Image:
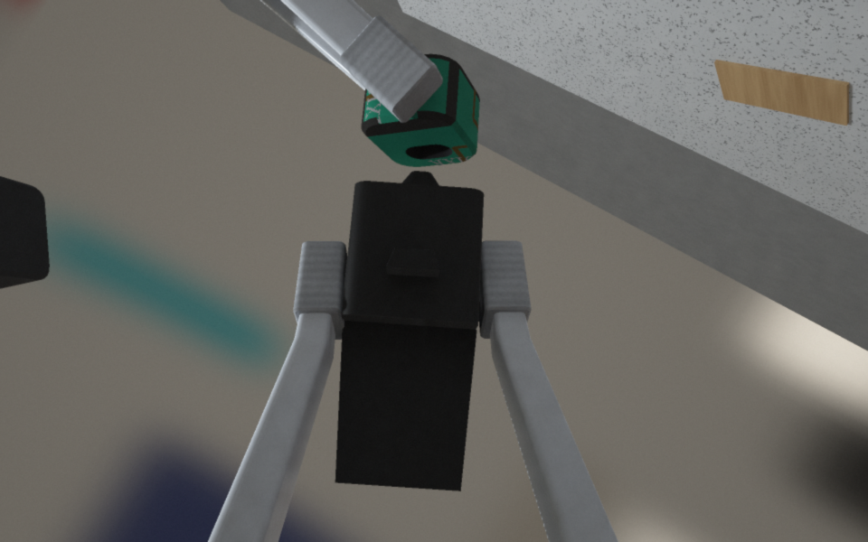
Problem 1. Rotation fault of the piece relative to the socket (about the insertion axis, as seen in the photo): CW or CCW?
CW
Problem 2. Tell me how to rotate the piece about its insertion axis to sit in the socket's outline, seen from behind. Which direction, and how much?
Counterclockwise, 24 degrees
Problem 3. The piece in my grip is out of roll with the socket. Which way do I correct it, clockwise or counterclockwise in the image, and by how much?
Counterclockwise, by 24°.
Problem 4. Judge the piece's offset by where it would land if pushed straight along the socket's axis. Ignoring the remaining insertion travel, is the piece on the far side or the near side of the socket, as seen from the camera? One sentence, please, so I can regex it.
It is on the near side.
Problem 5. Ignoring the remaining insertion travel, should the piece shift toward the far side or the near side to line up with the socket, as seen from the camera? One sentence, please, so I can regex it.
It should shift toward the far side.
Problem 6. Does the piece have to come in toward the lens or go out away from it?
out
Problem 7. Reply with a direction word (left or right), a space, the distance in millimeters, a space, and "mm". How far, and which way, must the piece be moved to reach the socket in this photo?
right 1.4 mm
